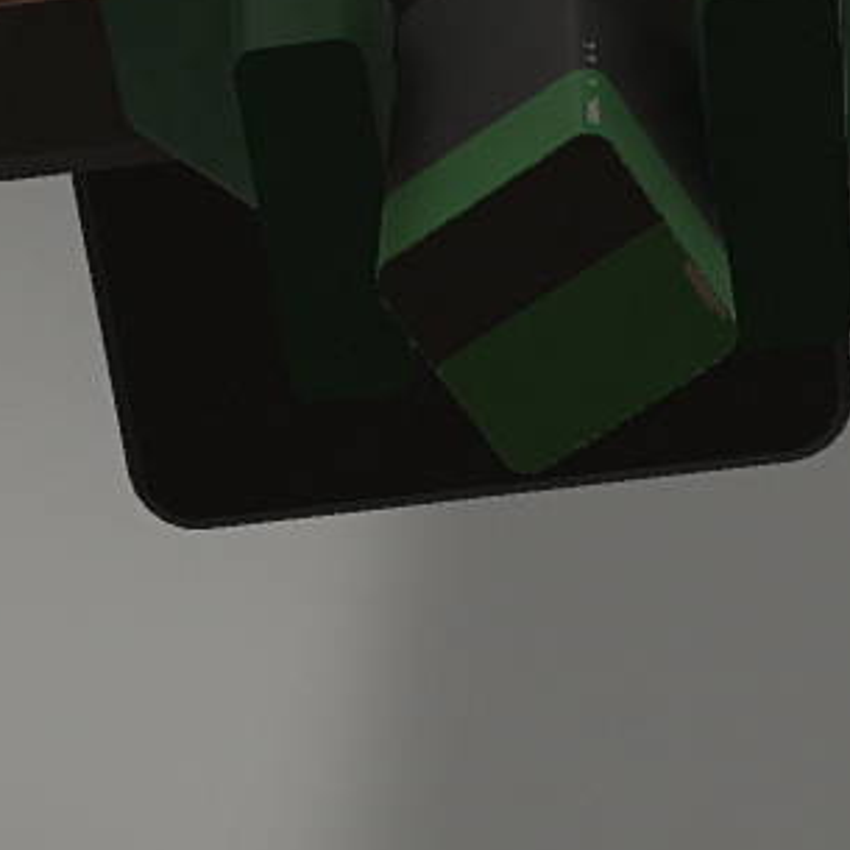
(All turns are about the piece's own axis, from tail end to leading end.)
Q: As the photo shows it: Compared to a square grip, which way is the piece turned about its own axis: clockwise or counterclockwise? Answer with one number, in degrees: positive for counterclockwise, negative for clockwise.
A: 27.3
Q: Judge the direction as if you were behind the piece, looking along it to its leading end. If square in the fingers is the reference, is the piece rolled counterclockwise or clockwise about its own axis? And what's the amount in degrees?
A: Clockwise, 27.3°
